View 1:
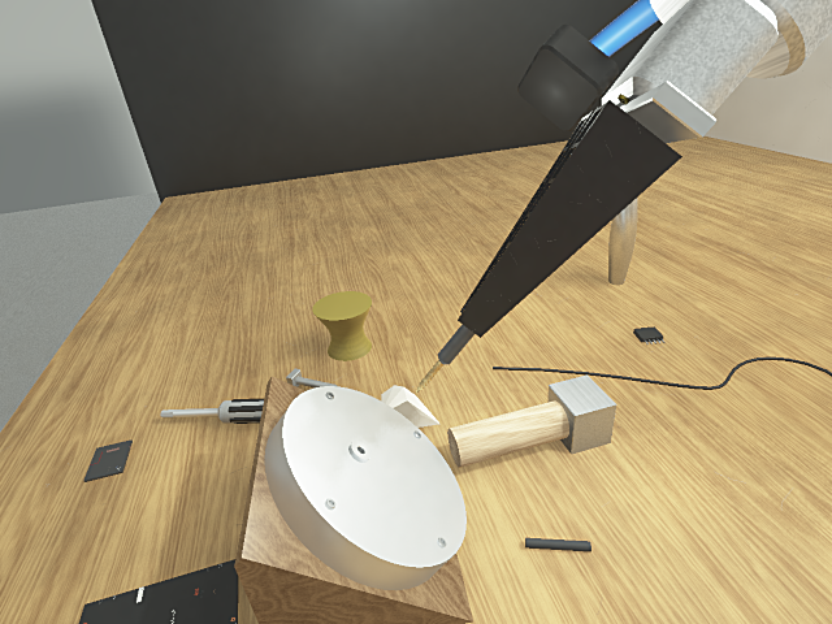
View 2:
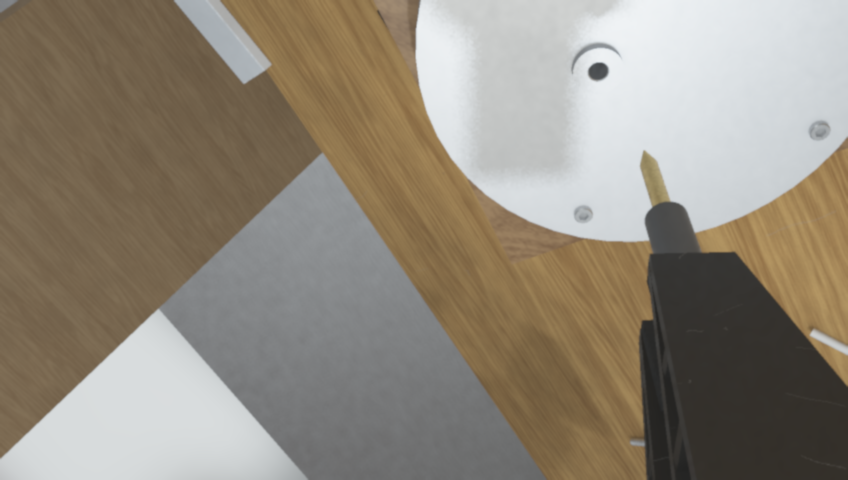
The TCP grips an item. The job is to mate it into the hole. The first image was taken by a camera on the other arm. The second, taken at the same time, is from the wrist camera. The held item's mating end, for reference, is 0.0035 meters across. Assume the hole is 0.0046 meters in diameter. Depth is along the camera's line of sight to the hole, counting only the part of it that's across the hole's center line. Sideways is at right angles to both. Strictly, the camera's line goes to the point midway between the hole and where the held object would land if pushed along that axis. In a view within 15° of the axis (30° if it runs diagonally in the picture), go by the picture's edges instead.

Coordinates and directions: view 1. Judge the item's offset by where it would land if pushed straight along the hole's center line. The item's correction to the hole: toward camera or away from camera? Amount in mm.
Toward camera, 4.0 mm.
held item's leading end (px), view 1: (415, 392)
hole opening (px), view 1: (361, 449)
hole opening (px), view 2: (598, 71)
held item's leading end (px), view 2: (644, 151)
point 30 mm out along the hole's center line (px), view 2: (616, 135)
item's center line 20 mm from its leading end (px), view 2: (662, 208)
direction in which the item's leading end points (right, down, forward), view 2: [0.03, -0.59, 0.80]
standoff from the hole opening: 42.4 mm
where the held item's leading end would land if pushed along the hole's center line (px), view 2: (614, 57)
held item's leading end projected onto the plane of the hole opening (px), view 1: (368, 450)
